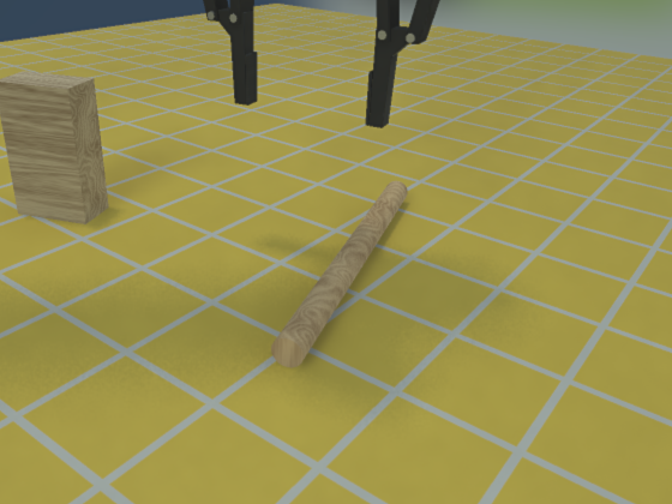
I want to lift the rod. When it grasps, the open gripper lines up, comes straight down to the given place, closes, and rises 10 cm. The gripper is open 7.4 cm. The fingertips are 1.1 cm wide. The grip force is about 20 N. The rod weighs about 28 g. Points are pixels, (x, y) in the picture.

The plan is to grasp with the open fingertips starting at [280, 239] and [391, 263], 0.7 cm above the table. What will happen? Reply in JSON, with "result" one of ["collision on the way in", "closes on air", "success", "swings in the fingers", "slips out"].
{"result": "success"}
